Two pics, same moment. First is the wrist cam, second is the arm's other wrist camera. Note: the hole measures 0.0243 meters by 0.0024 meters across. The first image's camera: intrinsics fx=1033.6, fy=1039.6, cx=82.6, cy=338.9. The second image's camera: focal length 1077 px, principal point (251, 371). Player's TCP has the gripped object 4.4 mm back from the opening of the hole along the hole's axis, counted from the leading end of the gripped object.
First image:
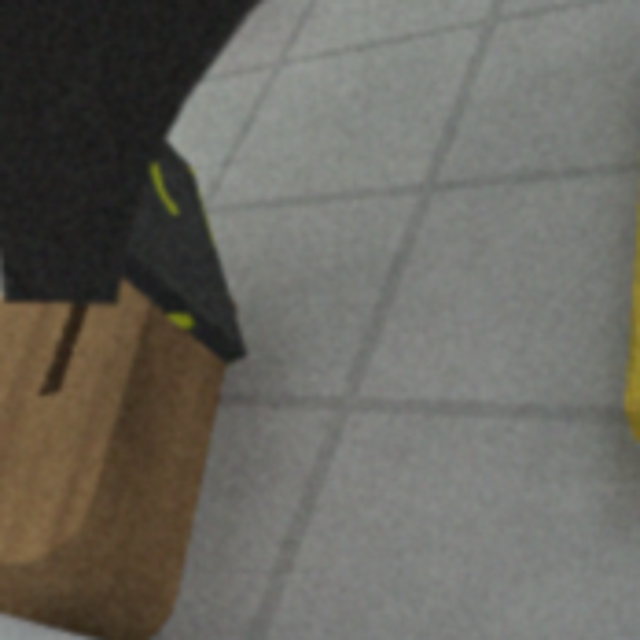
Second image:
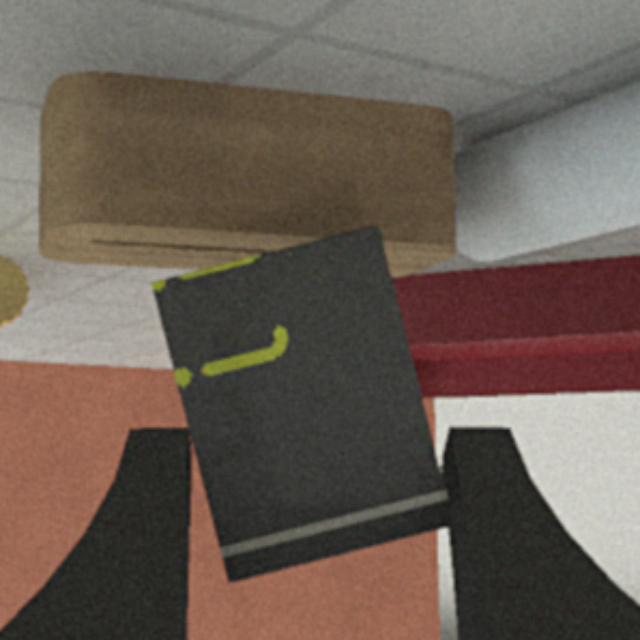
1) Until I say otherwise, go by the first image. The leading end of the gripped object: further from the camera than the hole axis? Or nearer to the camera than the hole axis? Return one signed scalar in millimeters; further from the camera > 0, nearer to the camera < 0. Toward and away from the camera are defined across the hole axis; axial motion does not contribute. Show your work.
The first image: leading end at (210, 260), hole at (78, 307)
The second image: leading end at (264, 253), hole at (194, 248)
Let g be the gap along the axis, d the offset away from the first image's camera, and s the offset to the right in the first image
s ≈ 13.8 mm
In the first image it looks -4.0 mm out along the axis: 0.84 g + 0.55 d - 0.04 s = -4.0
In the second image it looks 7.2 mm across the axis (right is positive): -0.93 d - 0.36 s = 7.2
Solving: g = 4.5 mm, d = -13.1 mm
Answer: -13.1
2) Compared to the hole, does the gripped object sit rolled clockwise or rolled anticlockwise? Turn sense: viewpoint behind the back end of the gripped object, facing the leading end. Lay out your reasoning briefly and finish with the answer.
Across its leading end, its midline runs from (201, 266) to (219, 255)
Matched to the hole, that would run from (200, 263) to (219, 258)
So it's rolled about 17° anticlockwise
Answer: anticlockwise
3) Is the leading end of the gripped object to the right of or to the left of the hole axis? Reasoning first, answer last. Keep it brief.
Leading end at (210, 260), hole at (78, 307)
Gap along the axis ≈ 4.4 mm
Pushed straight in, it lands at (229, 292)
Its miss has a component of 132.9 px to the right
Scale that way ≈ 9.64 px/mm
Offset = 132.9 / 9.64 = 13.8 mm
Answer: right
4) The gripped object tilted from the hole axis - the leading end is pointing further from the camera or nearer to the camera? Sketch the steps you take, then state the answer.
If it were straight, the gripped object would be seen about 55° from end-on
It's seen about 44° from end-on
Its back end leans 55 - 44 = 11° nearer to the camera, so its leading end points further from the camera
Answer: further
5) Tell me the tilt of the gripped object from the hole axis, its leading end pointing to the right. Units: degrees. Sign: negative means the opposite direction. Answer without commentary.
11
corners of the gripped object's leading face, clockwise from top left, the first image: (177, 179), (194, 168), (249, 356), (228, 366)
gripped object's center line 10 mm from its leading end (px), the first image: (154, 207)
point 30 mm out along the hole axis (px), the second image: (193, 501)
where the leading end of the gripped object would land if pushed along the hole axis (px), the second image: (264, 211)
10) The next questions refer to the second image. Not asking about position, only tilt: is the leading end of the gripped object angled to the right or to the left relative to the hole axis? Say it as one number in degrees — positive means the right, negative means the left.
-14
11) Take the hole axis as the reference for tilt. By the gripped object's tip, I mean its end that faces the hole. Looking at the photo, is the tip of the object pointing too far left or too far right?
It's pointing too far left.
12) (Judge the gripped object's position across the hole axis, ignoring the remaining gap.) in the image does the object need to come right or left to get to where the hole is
left
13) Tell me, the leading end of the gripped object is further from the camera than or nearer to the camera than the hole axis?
nearer
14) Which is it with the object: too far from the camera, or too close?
Too close to the camera, 17.4 mm.
